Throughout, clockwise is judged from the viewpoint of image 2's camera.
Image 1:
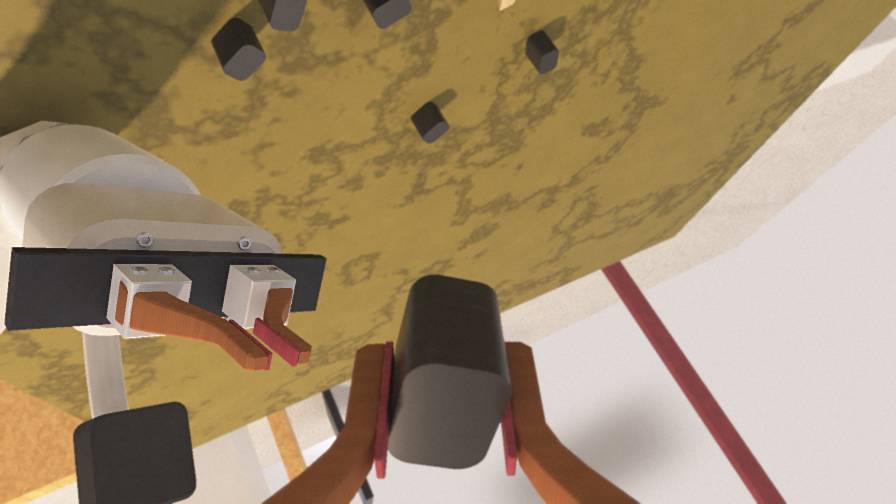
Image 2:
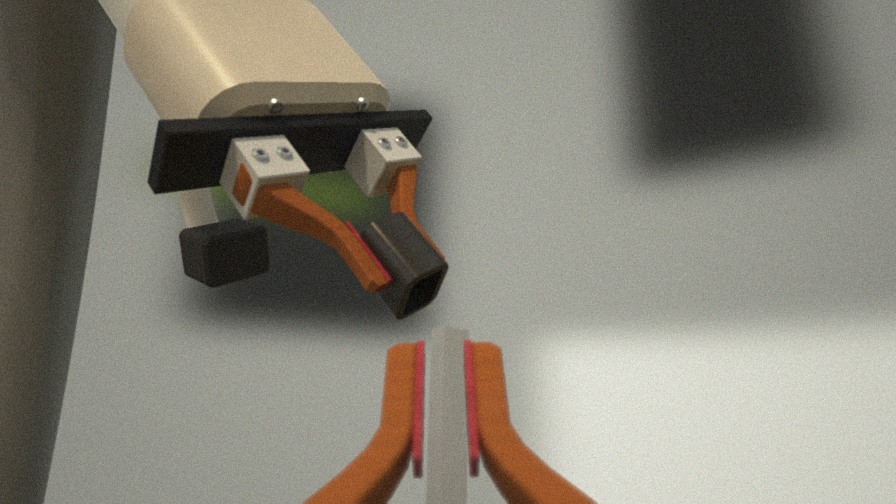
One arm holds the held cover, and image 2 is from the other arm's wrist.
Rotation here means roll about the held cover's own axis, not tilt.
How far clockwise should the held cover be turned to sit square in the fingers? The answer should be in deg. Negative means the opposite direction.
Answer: 13.8
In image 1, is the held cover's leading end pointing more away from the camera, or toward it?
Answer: away
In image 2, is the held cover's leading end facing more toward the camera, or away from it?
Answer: toward
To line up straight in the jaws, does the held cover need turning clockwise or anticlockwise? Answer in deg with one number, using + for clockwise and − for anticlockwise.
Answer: 13.8
